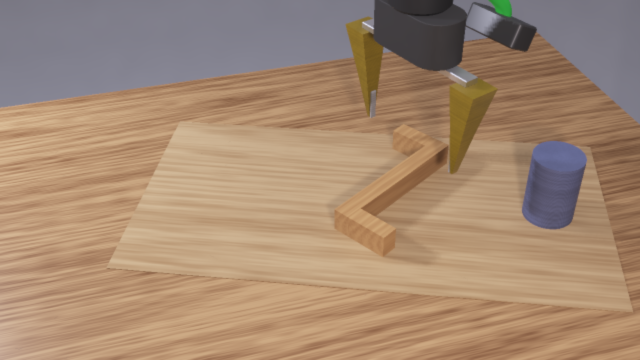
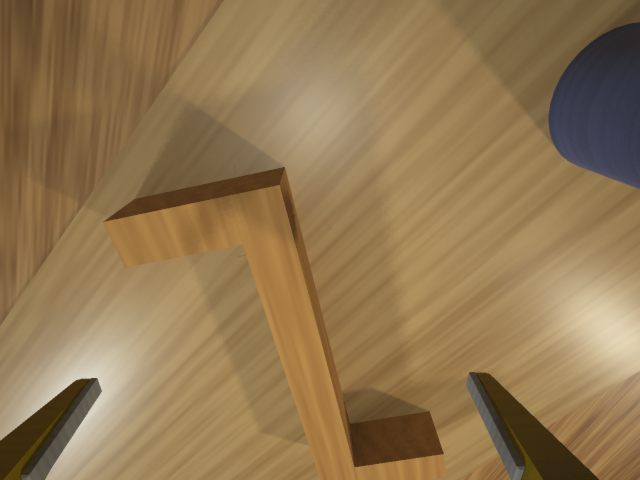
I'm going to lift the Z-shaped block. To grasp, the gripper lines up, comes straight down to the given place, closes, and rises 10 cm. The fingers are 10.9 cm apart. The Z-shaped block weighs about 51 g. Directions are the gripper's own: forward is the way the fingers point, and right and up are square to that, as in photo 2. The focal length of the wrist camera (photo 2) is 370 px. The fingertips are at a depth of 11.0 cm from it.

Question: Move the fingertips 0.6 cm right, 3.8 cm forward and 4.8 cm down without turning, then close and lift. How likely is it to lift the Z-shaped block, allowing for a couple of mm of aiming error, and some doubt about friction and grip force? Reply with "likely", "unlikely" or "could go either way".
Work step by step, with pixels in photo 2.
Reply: Open fingertips: (187, 398) and (431, 394)
Their height above the table: 0.9 cm
Way in: clear.
The fingers overlap it by 1.3 cm from their tips.
Width at the pads: 1.7 cm
Once gripped, the pads press on it about 10° from head-on.
Weight: about 51 g
Center of mass: (308, 353), 2.7 cm horizontally from the middle of where it's gripped
The pads can hold that.
Answer: likely

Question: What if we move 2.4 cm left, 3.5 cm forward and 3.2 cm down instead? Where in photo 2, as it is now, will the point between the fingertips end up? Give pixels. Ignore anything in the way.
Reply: (236, 375)

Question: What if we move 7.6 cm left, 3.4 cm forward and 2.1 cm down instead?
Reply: (105, 358)

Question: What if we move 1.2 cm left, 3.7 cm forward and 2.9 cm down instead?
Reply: (264, 364)
